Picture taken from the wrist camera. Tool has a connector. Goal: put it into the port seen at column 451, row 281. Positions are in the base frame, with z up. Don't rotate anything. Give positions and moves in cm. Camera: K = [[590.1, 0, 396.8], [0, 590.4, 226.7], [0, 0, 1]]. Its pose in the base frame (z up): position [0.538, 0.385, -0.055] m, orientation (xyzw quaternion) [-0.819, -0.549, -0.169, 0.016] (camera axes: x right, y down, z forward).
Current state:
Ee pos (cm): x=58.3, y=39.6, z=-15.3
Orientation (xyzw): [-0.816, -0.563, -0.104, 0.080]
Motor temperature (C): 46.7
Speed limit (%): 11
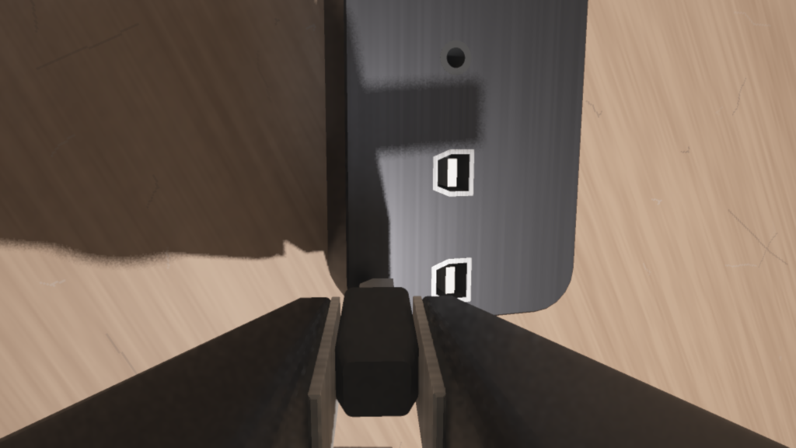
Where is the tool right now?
x=58.3, y=39.6, z=-15.3

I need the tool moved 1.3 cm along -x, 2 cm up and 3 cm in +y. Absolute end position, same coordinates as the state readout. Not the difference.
x=57.0, y=42.6, z=-13.3

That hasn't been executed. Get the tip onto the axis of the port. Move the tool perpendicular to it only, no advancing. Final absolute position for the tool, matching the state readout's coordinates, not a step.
x=59.0, y=41.5, z=-15.3
